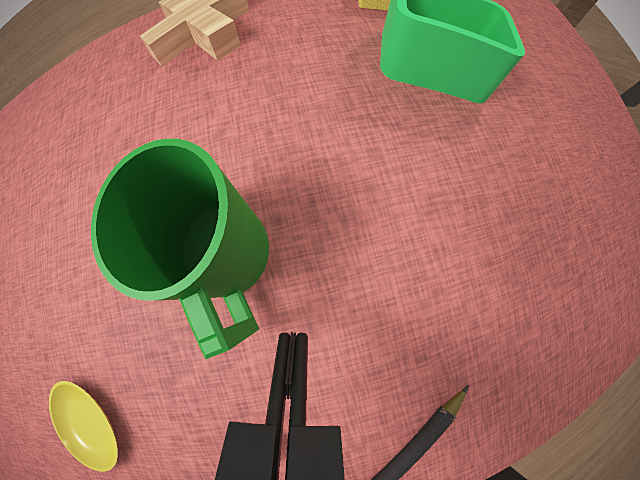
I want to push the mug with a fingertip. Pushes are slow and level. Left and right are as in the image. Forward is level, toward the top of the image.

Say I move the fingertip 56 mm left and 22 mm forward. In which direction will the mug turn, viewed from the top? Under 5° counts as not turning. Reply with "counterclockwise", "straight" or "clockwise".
clockwise

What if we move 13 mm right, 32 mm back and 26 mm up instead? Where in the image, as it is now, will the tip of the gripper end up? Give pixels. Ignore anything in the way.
(323, 428)

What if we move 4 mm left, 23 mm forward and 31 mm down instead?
(290, 291)

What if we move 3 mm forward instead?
(293, 335)

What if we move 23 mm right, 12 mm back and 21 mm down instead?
(338, 355)
